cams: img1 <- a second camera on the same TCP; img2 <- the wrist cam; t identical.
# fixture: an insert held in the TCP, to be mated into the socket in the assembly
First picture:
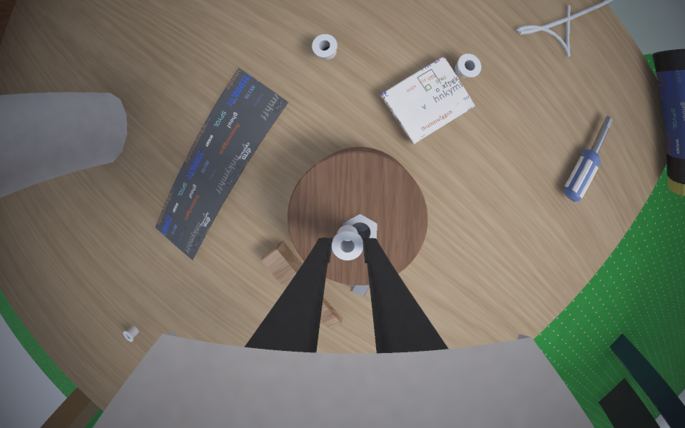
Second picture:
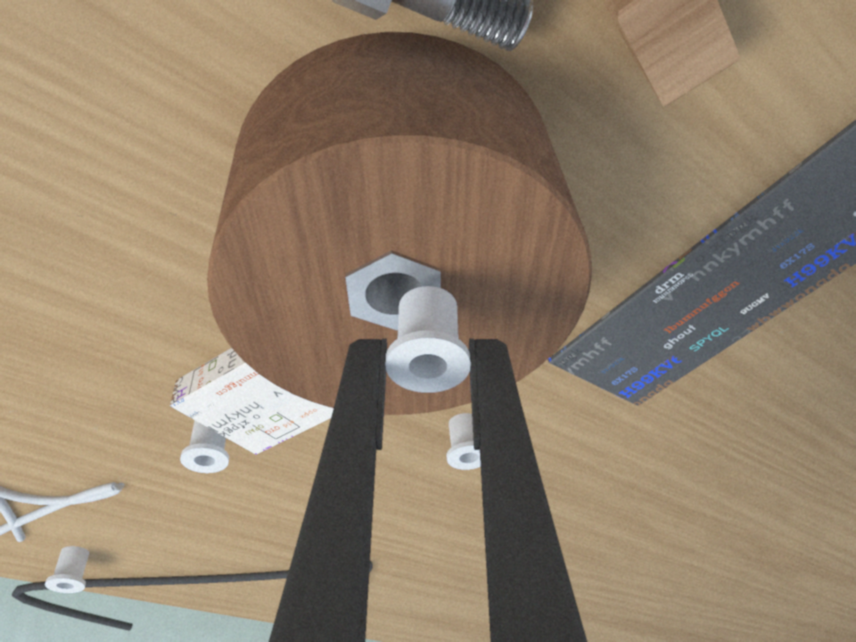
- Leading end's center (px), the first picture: [347, 235]
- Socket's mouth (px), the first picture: [359, 232]
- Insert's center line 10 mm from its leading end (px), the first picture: [347, 241]
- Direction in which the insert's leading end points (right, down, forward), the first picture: [0.02, -0.29, 0.96]
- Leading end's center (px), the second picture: [428, 307]
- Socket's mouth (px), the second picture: [394, 294]
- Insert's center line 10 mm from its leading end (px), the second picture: [428, 341]
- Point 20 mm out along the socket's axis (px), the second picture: [398, 363]
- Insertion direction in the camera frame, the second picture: [-0.07, -0.72, 0.69]
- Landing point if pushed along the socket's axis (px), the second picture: [426, 292]
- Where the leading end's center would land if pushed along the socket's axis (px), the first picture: [348, 232]

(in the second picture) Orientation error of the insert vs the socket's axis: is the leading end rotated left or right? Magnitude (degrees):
Right, 4 degrees

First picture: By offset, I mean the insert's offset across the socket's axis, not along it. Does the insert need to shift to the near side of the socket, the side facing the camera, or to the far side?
near

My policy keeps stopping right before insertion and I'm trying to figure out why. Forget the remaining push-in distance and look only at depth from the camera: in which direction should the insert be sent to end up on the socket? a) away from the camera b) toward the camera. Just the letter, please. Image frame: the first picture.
b
